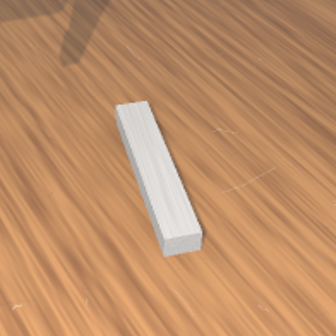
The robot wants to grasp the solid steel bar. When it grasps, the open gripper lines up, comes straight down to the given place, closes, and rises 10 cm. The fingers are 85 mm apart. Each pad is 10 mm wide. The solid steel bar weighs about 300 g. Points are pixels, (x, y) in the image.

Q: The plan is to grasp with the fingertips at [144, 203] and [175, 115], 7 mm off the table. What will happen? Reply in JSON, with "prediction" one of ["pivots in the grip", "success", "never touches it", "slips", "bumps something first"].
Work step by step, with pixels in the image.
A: Way in: a finger hits the solid steel bar at [148, 195].
Answer: {"prediction": "bumps something first"}
